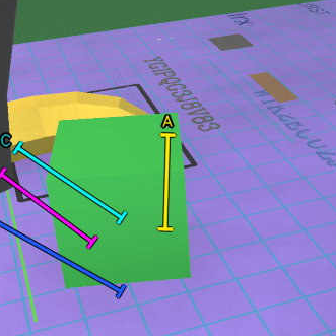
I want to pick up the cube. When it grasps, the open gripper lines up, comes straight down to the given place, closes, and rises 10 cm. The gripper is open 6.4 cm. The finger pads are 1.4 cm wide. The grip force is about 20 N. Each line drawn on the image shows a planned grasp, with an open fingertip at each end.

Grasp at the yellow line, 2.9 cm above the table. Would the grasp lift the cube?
Yes
